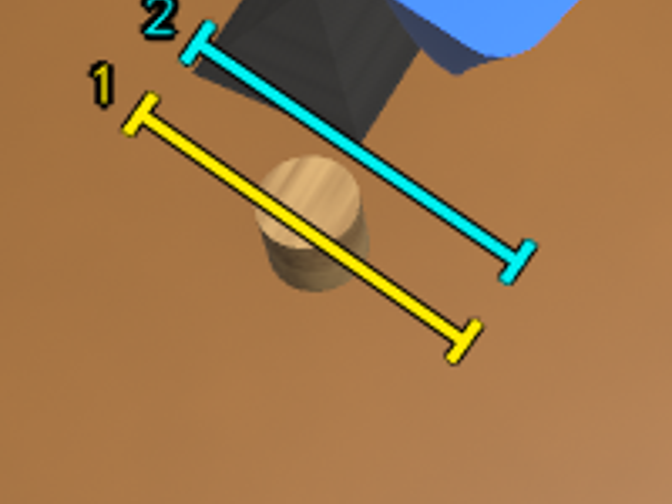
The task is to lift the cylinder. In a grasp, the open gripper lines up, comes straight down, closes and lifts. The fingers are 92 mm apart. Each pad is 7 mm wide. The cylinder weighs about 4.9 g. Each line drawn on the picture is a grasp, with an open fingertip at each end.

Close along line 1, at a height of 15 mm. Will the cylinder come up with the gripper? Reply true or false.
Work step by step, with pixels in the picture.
Open fingertips: [140, 114] and [464, 341]
Way in: clear.
The fingers overlap it by 5 mm from their tips.
Width at the pads: 22 mm
Once gripped, the pads press on it head-on.
Weight: about 4.9 g
Center of mass: [313, 224], 4 mm horizontally from the middle of where it's gripped
The pads can hold that.
Answer: true
